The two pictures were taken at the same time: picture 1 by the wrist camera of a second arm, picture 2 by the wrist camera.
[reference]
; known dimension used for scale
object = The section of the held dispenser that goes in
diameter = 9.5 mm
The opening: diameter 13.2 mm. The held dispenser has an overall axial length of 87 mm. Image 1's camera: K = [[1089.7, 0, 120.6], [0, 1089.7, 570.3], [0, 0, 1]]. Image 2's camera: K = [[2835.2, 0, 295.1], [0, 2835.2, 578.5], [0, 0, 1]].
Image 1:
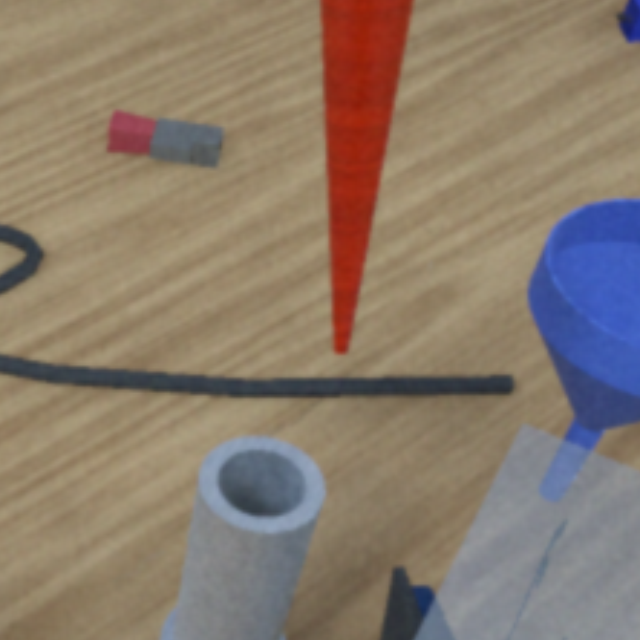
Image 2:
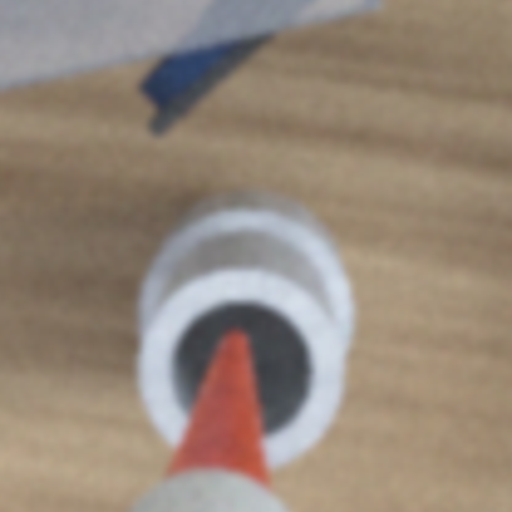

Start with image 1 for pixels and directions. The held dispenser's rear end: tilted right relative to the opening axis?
No
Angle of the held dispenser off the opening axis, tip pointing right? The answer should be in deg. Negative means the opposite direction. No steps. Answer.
10
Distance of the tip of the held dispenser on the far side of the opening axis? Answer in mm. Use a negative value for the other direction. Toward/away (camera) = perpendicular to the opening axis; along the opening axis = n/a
-2.5
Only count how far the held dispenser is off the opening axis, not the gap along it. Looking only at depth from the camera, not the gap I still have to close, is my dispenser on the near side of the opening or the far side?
It's on the near side.
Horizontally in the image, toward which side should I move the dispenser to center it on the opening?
The left.
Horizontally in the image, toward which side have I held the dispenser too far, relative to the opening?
The right.
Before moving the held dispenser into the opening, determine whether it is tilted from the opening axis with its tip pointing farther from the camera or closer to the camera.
Closer
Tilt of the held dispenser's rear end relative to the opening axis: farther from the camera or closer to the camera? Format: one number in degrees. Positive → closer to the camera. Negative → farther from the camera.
-6
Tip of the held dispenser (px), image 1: (341, 350)
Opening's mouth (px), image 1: (261, 482)
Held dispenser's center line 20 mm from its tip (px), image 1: (352, 195)
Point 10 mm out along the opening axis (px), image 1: (273, 435)
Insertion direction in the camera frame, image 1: [-0.05, 0.59, 0.81]
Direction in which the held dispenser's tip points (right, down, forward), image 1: [0.08, 0.70, 0.71]
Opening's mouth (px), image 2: (241, 371)
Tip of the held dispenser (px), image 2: (234, 343)
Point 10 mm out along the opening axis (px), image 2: (240, 386)
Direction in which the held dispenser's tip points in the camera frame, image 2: [0.02, -0.39, 0.92]
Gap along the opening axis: 29.6 mm
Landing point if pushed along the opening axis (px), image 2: (238, 303)
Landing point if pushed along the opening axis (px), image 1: (296, 504)
